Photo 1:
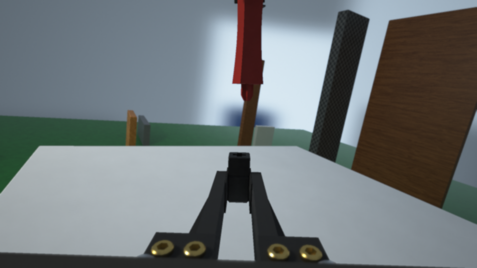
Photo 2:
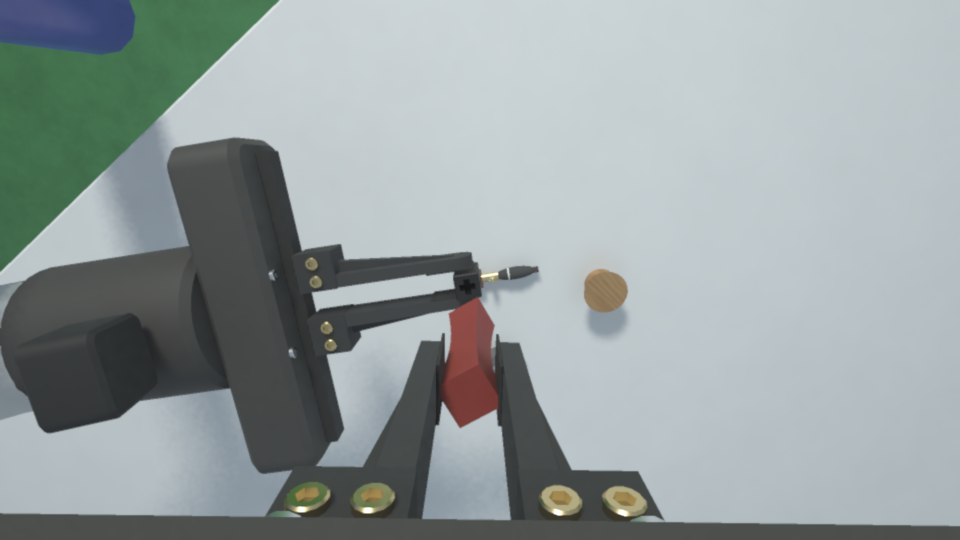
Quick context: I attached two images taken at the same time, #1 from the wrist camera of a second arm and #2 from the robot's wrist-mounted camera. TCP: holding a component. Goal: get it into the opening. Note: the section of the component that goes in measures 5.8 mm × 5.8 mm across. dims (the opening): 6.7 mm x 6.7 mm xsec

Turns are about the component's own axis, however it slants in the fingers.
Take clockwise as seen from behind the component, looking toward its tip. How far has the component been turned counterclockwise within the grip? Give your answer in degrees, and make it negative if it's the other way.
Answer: 31.1
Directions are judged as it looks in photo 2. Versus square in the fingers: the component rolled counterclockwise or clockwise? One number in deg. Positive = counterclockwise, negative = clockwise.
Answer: 31.1
